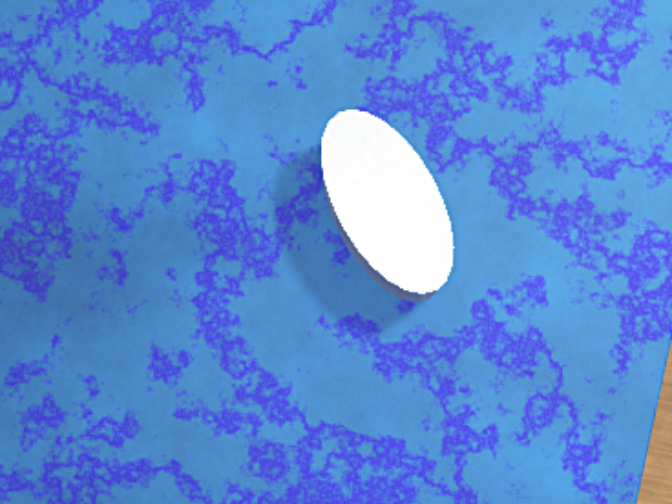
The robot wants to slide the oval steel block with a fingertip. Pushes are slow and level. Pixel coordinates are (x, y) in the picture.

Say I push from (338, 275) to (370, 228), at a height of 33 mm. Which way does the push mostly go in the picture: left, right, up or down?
up

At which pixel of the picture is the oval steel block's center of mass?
(385, 209)

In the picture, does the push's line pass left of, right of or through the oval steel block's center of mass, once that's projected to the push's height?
Through it

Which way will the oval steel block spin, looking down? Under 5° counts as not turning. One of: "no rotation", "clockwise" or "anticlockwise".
no rotation
